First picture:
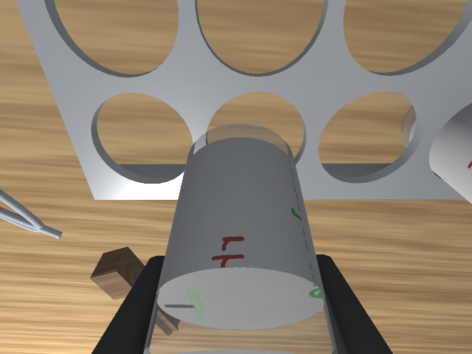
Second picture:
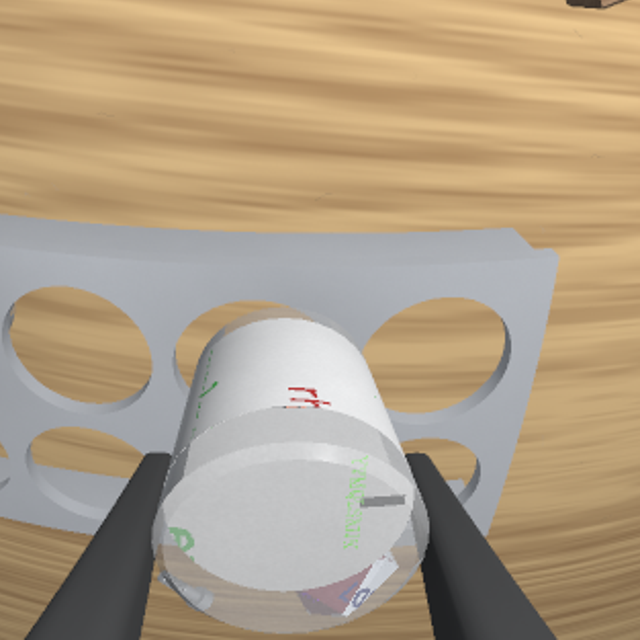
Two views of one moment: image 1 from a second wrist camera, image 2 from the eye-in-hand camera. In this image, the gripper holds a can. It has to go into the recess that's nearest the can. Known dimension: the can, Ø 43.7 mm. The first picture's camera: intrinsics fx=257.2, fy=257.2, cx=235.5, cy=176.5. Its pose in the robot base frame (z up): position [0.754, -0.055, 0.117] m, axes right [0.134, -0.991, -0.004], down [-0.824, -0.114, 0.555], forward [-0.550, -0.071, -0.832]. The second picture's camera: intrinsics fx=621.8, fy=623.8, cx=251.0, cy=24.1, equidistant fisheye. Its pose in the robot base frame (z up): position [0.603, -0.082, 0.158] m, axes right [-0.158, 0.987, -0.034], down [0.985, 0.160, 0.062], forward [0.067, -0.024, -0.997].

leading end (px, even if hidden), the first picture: [240, 165]
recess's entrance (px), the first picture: [255, 142]
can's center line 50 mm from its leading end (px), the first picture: [240, 285]
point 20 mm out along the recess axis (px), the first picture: [259, 166]
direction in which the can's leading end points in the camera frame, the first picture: [0.01, -0.70, 0.71]
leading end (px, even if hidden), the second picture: [281, 382]
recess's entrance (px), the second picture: [254, 368]
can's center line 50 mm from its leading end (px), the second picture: [288, 492]
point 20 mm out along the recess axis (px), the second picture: [251, 413]
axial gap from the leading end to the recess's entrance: 12.2 mm
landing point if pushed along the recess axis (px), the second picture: [280, 357]
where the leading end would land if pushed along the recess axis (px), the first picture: [240, 151]
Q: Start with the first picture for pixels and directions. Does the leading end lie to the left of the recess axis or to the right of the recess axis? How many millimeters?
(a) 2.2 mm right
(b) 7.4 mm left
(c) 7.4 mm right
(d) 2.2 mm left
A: b
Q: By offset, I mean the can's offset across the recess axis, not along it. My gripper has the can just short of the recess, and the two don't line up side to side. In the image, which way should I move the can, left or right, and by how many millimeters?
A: Right, 7.4 mm
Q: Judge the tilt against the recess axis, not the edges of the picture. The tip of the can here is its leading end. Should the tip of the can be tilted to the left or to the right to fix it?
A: The tip should be tilted to the left.
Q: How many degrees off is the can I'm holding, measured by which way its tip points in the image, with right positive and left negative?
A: 2°
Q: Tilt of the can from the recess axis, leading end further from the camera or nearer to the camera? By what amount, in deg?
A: nearer, 11°
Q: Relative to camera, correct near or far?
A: Near
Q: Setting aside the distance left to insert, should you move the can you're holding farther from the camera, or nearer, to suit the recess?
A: Nearer
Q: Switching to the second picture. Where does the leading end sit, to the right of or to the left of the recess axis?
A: right
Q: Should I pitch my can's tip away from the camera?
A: No.
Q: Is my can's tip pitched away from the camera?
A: Yes.
